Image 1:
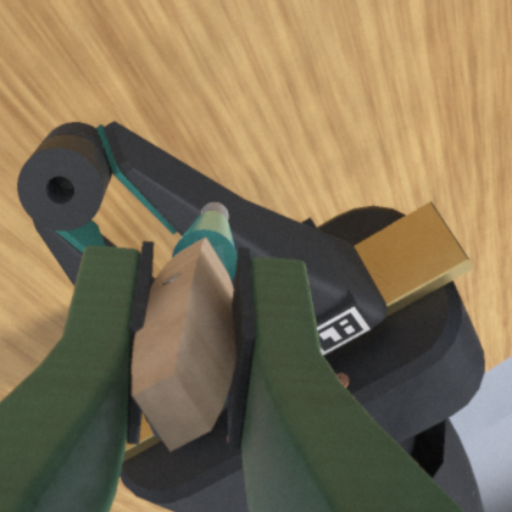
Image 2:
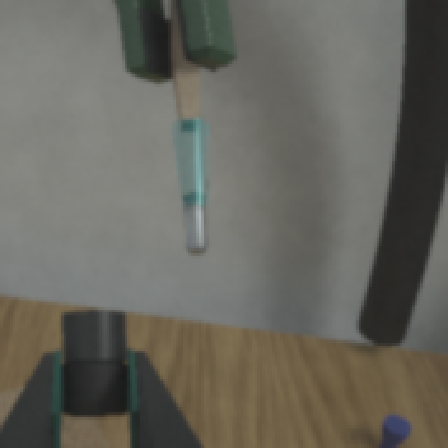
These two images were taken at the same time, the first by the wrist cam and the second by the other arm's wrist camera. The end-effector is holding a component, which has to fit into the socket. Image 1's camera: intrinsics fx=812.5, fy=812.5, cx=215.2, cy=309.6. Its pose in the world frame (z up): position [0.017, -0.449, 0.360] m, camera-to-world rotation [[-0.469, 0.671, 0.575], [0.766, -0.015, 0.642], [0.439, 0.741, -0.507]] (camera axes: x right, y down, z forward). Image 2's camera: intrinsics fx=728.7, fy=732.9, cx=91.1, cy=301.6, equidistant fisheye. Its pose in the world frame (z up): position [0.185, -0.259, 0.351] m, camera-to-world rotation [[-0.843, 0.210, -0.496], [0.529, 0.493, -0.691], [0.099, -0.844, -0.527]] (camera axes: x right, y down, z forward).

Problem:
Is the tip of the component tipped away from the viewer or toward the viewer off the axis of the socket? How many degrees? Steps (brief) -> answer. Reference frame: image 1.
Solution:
Tip at (214, 214)
50 mm back along its center line: (194, 306)
If it were straight, that would be at (222, 349)
The difference has a component of 33.5 px toward the viewer
At about 8.25 px/mm, that's 33.5 / 8.25 = 4.1 mm
Its tail end leans asin(4.1 / 50) = 5° that way, so its tip points away from the viewer
Answer: away, 5 degrees

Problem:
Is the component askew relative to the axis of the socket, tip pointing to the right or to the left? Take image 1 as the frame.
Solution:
right

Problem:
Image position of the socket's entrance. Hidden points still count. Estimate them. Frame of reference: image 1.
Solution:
(60, 190)

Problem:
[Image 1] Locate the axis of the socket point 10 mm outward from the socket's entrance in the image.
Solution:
(50, 206)

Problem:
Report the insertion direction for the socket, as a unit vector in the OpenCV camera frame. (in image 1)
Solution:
[-0.02, -0.41, 0.91]

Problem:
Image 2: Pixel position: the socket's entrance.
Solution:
(93, 313)

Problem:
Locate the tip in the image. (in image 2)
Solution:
(196, 252)

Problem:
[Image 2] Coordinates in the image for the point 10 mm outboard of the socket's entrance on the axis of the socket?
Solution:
(93, 271)

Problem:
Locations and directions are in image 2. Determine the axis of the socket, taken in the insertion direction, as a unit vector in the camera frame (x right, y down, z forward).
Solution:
[0.01, 0.99, -0.12]

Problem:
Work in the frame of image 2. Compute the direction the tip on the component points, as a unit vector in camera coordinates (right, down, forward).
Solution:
[0.01, 0.97, -0.24]

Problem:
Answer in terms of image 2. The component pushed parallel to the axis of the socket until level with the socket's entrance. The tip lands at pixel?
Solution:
(198, 305)

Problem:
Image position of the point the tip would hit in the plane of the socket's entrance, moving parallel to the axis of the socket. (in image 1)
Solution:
(213, 195)
